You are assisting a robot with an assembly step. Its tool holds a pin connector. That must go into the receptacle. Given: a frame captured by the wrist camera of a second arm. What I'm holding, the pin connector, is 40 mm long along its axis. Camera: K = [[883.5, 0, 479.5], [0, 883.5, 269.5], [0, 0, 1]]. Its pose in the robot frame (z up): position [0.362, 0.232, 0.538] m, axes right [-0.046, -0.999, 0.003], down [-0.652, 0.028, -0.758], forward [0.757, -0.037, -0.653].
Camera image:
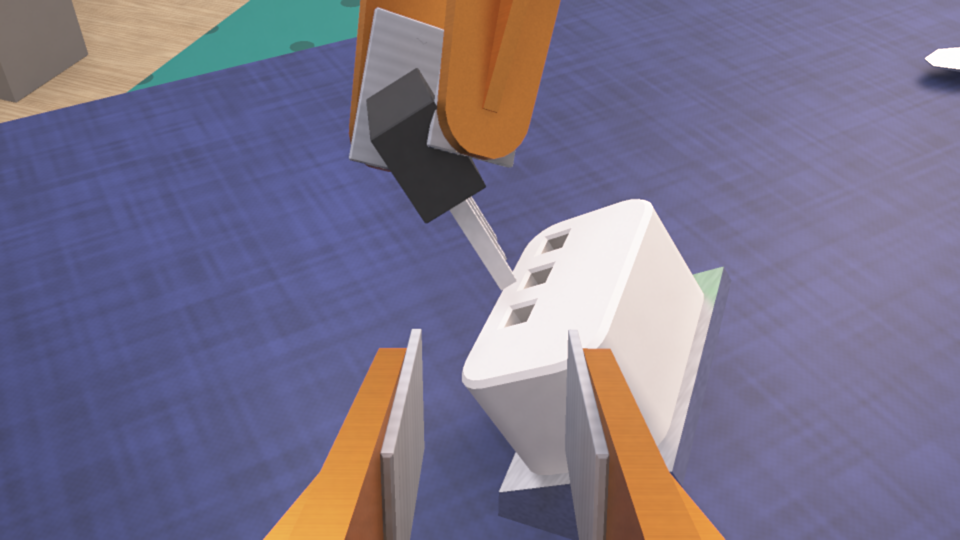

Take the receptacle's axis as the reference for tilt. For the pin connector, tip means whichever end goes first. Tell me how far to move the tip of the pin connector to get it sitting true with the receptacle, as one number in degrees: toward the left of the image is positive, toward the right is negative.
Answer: -2°

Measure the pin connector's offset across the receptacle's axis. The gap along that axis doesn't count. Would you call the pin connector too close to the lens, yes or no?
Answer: No

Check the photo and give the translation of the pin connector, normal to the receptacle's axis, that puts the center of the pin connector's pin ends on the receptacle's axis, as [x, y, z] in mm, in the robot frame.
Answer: [-3.0, -4.7, 3.8]

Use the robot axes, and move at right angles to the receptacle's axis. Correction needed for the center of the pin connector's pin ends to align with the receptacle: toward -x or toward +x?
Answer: -x

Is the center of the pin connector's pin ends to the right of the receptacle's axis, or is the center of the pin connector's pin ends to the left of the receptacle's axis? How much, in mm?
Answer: left, 4.7 mm

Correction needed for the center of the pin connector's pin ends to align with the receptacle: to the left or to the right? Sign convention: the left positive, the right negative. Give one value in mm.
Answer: -4.7

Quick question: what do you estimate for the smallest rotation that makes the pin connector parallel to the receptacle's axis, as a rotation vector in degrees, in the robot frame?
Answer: [-2, -1, 1]

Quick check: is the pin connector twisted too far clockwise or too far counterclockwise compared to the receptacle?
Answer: counterclockwise

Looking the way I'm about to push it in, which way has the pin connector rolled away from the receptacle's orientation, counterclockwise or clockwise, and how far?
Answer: Counterclockwise, 34°.

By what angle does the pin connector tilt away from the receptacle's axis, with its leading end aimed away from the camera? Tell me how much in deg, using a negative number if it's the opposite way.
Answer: 0

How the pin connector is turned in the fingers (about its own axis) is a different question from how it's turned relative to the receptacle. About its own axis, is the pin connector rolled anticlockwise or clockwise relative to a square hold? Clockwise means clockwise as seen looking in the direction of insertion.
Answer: clockwise

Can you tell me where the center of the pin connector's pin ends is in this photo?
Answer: [498, 260]

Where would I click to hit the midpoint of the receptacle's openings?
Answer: [536, 276]

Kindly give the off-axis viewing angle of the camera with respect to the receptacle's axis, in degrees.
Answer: 65°

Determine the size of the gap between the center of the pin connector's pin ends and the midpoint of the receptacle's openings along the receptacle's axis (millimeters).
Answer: 5.7 mm

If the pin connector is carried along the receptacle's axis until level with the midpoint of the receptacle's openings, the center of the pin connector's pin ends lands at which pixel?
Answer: [512, 280]
